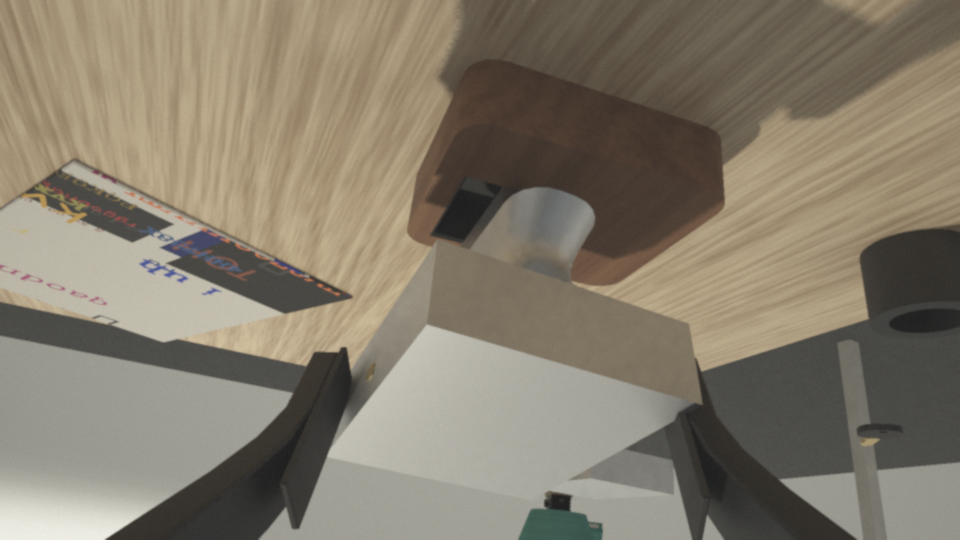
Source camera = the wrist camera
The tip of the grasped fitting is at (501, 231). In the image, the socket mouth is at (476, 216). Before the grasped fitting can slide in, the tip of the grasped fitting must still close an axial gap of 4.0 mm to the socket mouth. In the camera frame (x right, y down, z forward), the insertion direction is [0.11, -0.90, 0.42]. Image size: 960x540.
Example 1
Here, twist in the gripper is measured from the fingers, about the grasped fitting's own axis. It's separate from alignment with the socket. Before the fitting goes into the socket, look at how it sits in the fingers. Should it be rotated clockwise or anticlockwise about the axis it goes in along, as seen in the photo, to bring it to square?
It should be rotated anticlockwise.
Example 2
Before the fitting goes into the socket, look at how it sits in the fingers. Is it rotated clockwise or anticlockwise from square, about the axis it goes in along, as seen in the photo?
It's rotated clockwise from square.
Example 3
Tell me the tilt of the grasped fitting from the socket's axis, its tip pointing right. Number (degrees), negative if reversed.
-2.2
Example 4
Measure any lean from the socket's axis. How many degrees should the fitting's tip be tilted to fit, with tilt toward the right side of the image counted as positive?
2.2°
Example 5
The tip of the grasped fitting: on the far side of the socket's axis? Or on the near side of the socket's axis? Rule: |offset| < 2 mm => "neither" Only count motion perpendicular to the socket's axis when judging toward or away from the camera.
neither
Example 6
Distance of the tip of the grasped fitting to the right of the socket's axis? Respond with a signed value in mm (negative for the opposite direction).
6.2
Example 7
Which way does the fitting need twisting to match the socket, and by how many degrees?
Counterclockwise, 5.5°
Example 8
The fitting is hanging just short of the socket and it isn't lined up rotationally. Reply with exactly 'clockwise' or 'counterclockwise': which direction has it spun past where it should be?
clockwise
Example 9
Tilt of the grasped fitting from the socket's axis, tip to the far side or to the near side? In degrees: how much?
Far side, 12.4°
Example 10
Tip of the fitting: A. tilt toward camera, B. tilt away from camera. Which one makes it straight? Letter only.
A
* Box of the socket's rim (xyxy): [433, 178, 525, 247]
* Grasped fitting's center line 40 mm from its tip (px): (493, 389)
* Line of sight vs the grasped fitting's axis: 49.3°
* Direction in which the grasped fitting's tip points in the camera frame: [0.06, -0.79, 0.60]
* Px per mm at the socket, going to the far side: 2.1
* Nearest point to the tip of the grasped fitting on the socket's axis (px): (474, 231)
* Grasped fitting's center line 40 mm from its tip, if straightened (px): (483, 403)
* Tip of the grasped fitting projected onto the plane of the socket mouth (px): (502, 216)
